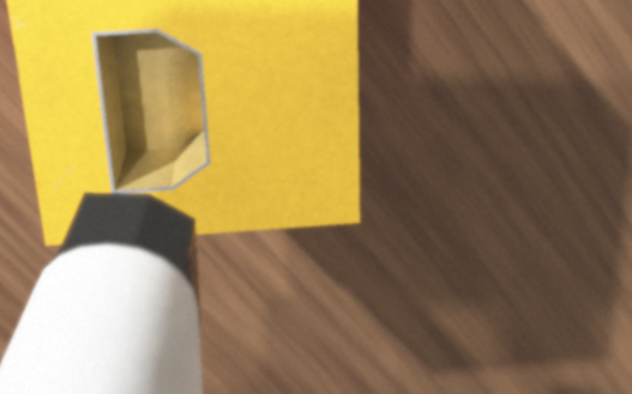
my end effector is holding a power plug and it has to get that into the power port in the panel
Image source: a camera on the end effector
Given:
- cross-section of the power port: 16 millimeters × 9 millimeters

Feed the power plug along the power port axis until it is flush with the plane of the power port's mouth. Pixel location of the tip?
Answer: [160, 189]
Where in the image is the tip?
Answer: [146, 267]
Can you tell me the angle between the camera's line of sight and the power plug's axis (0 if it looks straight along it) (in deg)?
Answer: 43°
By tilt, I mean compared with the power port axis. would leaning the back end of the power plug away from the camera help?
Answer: no
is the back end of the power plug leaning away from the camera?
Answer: yes
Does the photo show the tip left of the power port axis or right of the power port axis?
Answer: right
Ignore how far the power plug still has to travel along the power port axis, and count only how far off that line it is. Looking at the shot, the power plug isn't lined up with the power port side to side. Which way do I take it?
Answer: Left
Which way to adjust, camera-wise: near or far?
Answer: Near.
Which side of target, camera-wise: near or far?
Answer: Far.
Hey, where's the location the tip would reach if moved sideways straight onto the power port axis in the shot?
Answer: [138, 179]
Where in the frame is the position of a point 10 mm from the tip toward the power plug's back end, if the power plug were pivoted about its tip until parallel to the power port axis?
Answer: [131, 351]
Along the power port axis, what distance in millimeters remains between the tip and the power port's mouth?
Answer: 13 mm
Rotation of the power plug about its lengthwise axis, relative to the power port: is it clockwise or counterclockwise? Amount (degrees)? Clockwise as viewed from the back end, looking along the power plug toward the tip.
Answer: clockwise, 2°
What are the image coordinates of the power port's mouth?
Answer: [154, 112]
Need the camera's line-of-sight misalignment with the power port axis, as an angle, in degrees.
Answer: 25°
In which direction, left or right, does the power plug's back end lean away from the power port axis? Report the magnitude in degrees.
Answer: left, 4°
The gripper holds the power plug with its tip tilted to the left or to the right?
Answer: The tip is tilted to the right.
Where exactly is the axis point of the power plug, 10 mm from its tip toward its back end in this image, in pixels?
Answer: [119, 365]
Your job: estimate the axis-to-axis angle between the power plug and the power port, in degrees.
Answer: 9°
